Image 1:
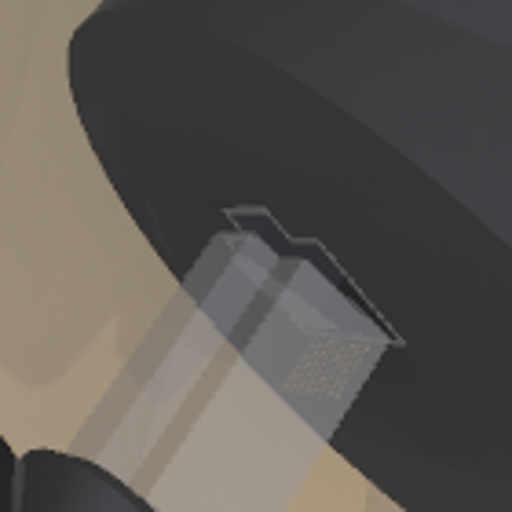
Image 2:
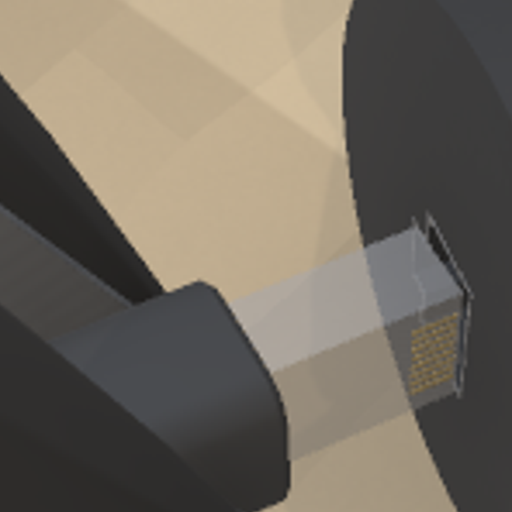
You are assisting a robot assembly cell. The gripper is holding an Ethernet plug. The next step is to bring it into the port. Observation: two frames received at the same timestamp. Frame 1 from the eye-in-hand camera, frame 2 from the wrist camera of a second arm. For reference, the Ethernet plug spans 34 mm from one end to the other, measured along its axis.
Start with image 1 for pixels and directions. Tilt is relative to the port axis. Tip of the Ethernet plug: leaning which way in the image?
Left
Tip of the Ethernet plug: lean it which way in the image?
Right
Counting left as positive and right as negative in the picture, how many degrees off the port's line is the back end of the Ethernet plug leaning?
-6°
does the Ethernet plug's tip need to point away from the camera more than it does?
yes
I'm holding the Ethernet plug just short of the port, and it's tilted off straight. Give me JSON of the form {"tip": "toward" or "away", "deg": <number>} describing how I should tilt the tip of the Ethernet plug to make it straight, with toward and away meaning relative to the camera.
{"tip": "away", "deg": 2}
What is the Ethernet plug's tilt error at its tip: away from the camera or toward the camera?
The tip is off by 2° toward the camera.
